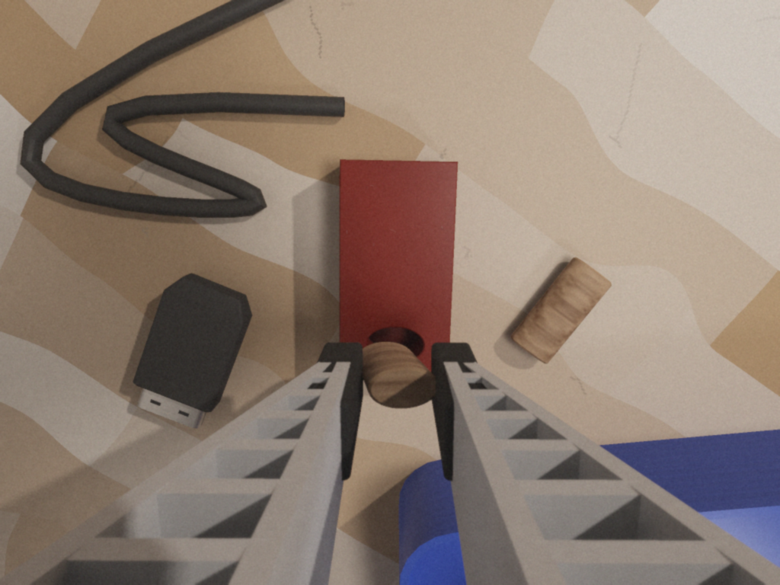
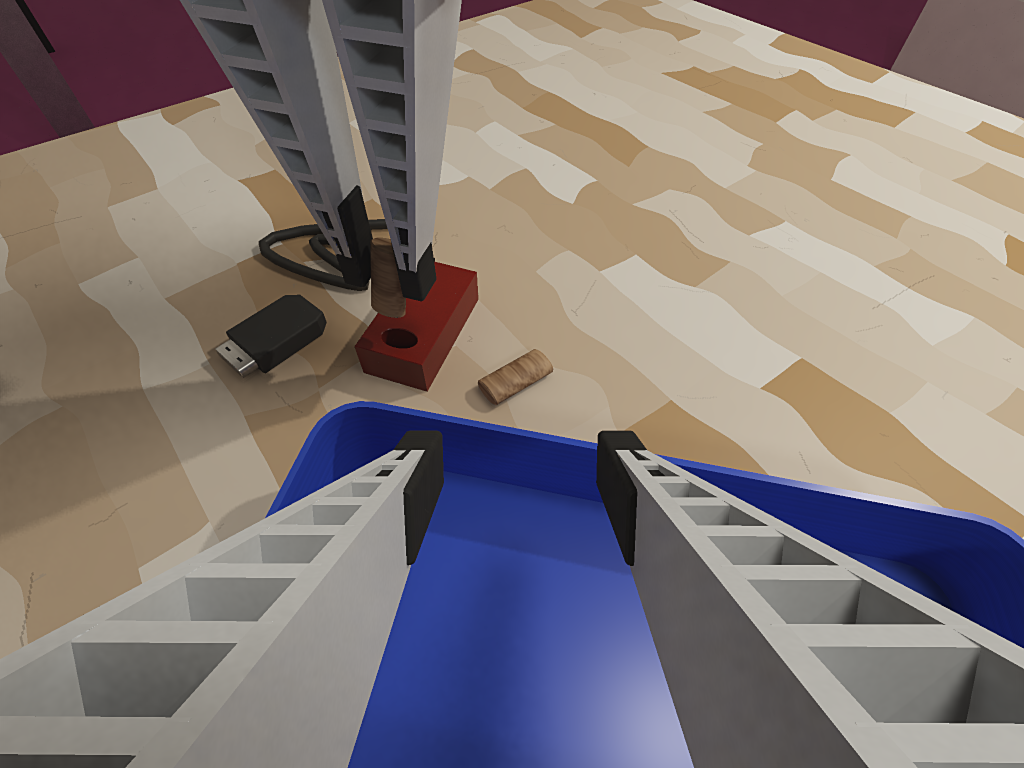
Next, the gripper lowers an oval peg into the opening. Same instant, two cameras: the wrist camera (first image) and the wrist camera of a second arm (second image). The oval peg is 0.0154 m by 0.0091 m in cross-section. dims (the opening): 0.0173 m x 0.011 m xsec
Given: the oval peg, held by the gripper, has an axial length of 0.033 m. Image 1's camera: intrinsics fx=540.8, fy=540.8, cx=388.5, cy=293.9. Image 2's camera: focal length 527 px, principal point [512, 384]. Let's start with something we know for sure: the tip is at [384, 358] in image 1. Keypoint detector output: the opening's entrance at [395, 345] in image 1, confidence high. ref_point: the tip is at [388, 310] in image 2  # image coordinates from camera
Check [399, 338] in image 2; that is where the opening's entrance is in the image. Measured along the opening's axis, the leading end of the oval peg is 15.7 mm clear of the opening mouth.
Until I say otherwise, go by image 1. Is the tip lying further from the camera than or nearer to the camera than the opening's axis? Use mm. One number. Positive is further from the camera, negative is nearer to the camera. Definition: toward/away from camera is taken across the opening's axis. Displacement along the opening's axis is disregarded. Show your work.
Image 1: tip at [384, 358], opening at [395, 345]
Image 2: tip at [388, 310], opening at [399, 338]
Let g be the gap along the axis, d the offset away from image 1's camera, and s the offset to the right in image 1
s ≈ -2.9 mm
In image 1 it looks 3.5 mm out along the axis: 0.29 g + 0.96 d + 0.03 s = 3.5
In image 2 it looks 12.6 mm out along the axis: 0.69 g - 0.58 d - 0.44 s = 12.6
Solving: g = 15.6 mm, d = -1.0 mm
Answer: -1.0
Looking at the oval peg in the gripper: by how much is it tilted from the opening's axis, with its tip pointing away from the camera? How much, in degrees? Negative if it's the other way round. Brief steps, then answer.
Tip at [384, 358]
30 mm back along its center line: [402, 384]
If it were straight, that would be at [381, 401]
The difference has a component of 16.5 px nearer to the camera
At about 4.35 px/mm, that's 16.5 / 4.35 = 3.8 mm
Its tail end leans asin(3.8 / 30) = 7° that way, so its tip points further from the camera
Answer: 7
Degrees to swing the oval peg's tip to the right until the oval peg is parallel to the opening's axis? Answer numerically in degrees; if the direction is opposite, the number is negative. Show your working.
Tip at [384, 358]
30 mm back along its center line: [402, 384]
If it were straight, that would be at [381, 401]
The difference has a component of 20.1 px to the right
At about 4.61 px/mm, that's 20.1 / 4.61 = 4.4 mm
Its tail end leans asin(4.4 / 30) = 8° that way, so its tip points to the left
Answer: 8
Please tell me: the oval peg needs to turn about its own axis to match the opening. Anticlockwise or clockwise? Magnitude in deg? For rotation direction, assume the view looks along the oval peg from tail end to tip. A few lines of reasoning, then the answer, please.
Across its tip, its midline runs from [358, 359] to [409, 357]
Matched to the opening, that would run from [358, 358] to [409, 357]
So it's rolled about 1° anticlockwise
Answer: clockwise, 1°
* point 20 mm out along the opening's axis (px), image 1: [394, 367]
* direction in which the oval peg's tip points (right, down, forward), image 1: [-0.14, -0.08, 0.99]
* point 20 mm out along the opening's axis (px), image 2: [391, 306]
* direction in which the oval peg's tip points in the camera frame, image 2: [-0.19, 0.65, 0.74]
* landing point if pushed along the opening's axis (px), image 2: [394, 334]
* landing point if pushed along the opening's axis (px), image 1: [385, 341]
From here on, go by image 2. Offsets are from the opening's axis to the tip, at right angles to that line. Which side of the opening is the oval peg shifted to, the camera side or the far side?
The far side, 2.6 mm.
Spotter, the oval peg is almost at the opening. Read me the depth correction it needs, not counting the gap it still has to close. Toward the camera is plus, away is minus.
+2.6 mm
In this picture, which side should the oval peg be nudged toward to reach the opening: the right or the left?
It should be nudged toward the right.
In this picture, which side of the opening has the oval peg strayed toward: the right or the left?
It has strayed toward the left.
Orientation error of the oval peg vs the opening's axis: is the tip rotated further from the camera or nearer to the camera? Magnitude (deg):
nearer, 1°
